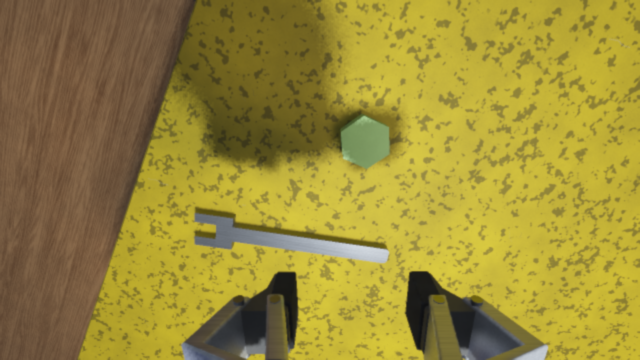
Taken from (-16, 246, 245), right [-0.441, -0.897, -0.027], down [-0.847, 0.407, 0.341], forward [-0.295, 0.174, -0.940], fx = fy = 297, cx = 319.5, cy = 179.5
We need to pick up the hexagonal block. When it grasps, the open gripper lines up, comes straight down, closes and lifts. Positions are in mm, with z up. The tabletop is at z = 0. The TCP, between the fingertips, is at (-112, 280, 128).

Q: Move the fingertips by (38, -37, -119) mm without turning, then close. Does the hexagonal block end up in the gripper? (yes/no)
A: yes

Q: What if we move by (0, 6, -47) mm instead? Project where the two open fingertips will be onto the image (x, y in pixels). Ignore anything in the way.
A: (296, 245) and (379, 245)

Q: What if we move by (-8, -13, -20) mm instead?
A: (328, 270) and (425, 270)

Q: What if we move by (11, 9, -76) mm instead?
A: (290, 212) and (363, 211)

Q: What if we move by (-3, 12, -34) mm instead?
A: (287, 265) and (375, 265)

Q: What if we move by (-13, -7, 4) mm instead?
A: (320, 313) and (431, 314)

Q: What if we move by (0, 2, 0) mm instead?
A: (294, 294) and (403, 294)

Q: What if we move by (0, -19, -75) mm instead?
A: (331, 210) and (405, 210)
